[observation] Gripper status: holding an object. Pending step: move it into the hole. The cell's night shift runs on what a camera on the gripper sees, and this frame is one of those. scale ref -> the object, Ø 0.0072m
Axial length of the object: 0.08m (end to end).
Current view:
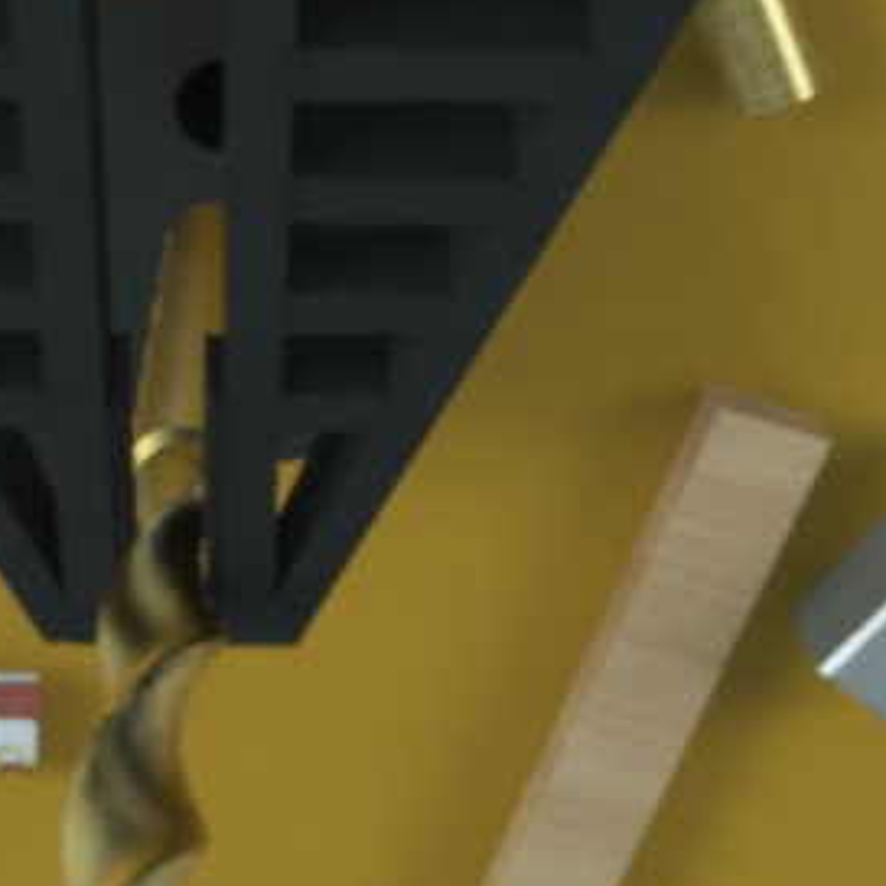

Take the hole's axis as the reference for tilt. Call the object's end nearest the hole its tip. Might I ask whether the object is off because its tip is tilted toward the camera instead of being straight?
Yes
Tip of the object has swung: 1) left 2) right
2
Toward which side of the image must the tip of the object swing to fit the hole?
Left
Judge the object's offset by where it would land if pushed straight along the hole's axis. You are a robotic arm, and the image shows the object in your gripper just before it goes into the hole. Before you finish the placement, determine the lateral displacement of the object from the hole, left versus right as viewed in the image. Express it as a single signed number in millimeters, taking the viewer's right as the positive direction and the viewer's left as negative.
-1 mm
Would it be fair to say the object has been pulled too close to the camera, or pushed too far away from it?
pushed
